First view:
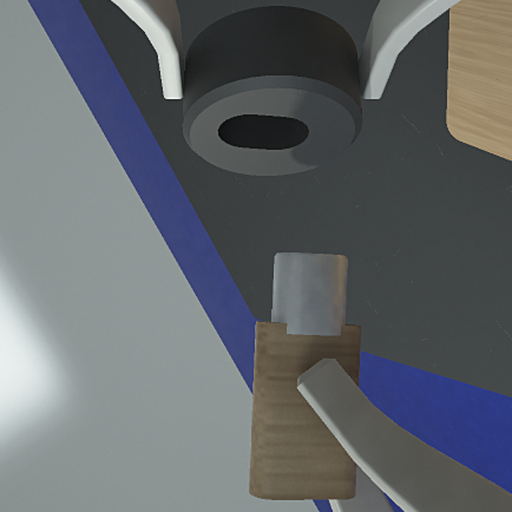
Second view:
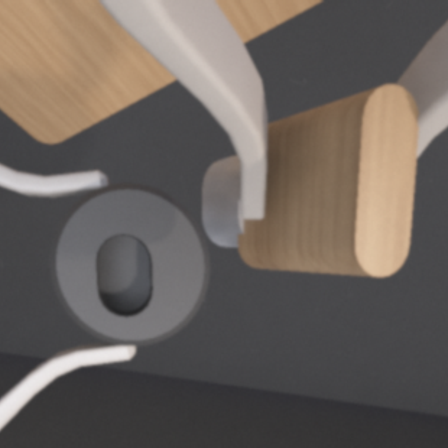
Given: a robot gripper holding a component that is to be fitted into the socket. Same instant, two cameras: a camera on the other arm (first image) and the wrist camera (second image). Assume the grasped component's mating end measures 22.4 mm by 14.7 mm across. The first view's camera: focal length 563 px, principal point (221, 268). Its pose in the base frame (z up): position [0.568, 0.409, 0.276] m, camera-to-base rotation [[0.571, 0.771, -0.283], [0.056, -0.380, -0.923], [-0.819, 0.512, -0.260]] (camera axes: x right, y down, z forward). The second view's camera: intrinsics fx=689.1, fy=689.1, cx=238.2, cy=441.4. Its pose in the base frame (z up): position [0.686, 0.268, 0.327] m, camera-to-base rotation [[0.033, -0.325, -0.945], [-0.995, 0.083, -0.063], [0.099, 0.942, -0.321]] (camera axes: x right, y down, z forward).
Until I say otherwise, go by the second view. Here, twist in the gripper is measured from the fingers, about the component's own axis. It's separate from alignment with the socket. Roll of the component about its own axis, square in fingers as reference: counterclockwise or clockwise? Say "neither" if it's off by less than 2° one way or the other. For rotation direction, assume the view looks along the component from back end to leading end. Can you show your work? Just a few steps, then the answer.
Across its leading end, its midline runs from (226, 244) to (227, 162)
Square in the fingers, that would run from (226, 244) to (227, 162)
So it's rolled about 0°
Answer: neither
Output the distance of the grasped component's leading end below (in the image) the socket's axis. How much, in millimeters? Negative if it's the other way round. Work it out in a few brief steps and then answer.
Leading end at (226, 203), socket at (124, 276)
Gap along the axis ≈ 23.9 mm
Pushed straight in, it lands at (215, 208)
Its miss has a component of 67.7 px up in the image
Scale that way ≈ 3.45 px/mm
Offset = 67.7 / 3.45 = 19.6 mm
Answer: -19.6
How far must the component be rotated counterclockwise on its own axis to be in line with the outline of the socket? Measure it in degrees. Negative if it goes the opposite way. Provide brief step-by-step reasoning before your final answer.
Across its leading end, its midline runs from (226, 244) to (227, 162)
Matched to the socket, that would run from (226, 244) to (226, 162)
So it's rolled about 1° clockwise
Answer: 1
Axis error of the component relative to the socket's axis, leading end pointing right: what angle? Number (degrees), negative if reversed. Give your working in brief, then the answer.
Leading end at (226, 203)
50 mm back along its center line: (325, 191)
If it were straight, that would be at (263, 188)
The difference has a component of 63.8 px right
At about 4.82 px/mm, that's 63.8 / 4.82 = 13.2 mm
Its back end leans asin(13.2 / 50) = 15° that way, so its leading end points left
Answer: -15
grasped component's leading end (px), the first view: (311, 255)
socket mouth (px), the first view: (263, 133)
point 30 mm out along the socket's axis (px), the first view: (265, 238)
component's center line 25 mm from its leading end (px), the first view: (308, 337)
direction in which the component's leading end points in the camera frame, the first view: [0.04, -1.00, 0.05]
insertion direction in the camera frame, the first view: [0.01, -0.95, 0.31]
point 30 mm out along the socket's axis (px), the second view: (125, 280)
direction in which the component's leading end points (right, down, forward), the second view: [-0.42, -0.25, 0.87]
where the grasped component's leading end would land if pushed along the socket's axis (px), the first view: (307, 183)
